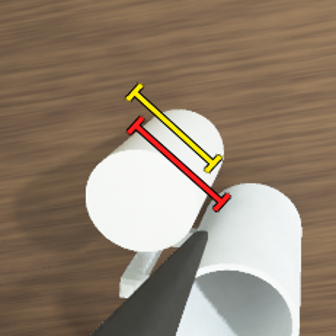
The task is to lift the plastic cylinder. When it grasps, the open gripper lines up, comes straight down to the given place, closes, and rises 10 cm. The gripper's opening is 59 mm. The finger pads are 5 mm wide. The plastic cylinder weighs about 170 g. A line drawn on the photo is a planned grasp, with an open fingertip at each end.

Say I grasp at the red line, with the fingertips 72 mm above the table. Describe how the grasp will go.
It slips out as the fingers close.
